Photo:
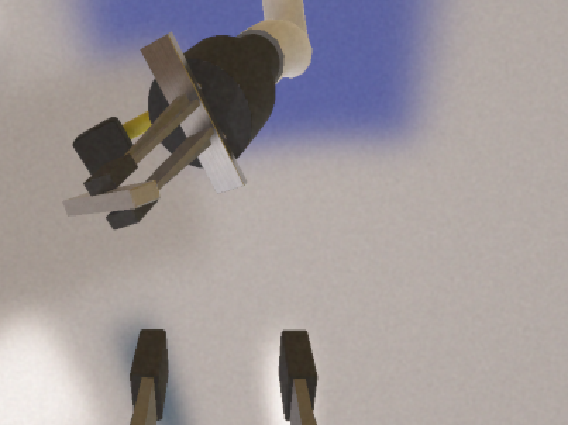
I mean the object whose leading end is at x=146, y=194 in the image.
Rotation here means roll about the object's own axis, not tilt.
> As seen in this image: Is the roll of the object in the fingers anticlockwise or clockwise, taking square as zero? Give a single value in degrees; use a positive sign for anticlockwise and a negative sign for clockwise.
-15
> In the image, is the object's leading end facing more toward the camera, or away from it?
Toward
